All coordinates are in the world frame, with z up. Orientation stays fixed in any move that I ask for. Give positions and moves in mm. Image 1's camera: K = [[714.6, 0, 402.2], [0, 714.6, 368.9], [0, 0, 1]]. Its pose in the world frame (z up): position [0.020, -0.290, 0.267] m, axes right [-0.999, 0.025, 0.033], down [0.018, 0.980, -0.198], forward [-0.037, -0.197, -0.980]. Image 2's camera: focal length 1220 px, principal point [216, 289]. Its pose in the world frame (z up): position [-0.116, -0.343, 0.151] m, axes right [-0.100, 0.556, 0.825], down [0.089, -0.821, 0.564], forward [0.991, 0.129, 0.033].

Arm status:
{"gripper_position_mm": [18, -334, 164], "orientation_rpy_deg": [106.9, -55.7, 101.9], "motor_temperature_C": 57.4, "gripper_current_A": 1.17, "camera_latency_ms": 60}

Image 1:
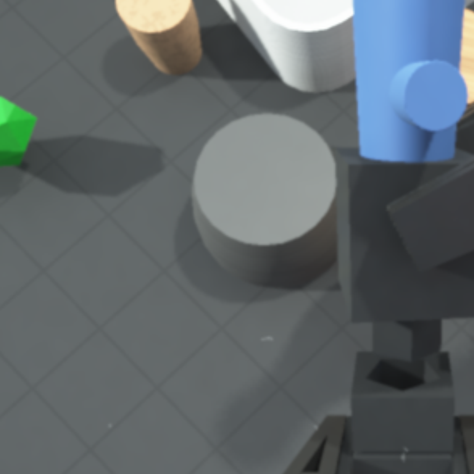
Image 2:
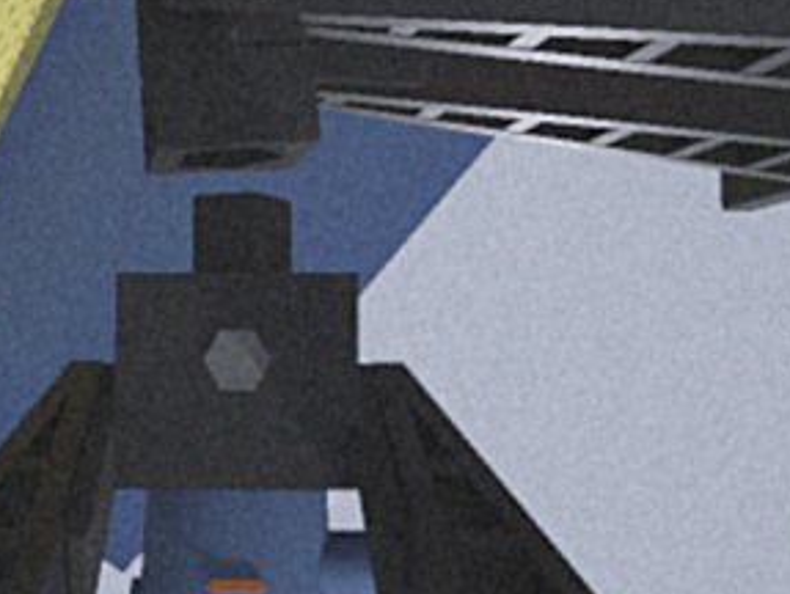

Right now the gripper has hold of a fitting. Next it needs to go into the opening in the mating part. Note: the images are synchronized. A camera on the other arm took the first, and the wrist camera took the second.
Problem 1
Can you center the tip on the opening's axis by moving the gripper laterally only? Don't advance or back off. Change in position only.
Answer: [0, 0, -1]
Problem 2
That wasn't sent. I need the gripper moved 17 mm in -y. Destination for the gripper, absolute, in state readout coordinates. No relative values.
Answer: [18, -351, 164]
